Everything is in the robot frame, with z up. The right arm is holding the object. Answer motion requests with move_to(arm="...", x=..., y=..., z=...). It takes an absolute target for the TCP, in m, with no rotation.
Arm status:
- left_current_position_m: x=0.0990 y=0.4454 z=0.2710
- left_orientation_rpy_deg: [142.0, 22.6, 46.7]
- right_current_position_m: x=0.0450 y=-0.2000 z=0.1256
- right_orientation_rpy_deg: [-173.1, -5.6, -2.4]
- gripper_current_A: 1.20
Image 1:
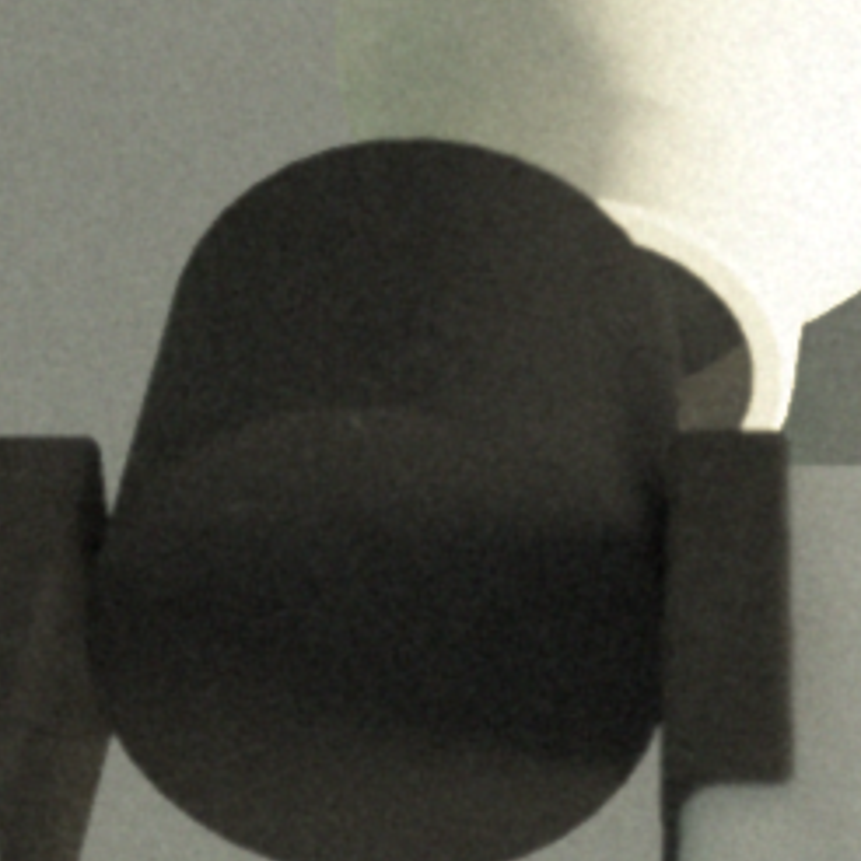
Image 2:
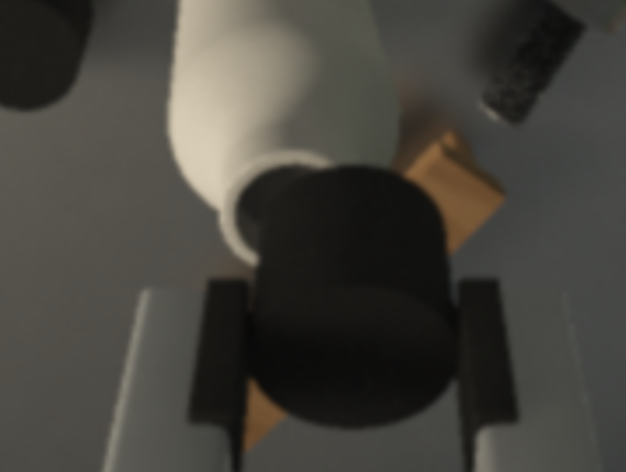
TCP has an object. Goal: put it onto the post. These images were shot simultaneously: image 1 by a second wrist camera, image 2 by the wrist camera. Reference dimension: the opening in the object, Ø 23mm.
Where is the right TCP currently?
x=0.0450 y=-0.2000 z=0.1256
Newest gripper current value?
1.20 A
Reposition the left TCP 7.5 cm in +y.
move_to(arm="left", x=0.0990, y=0.5204, z=0.2710)
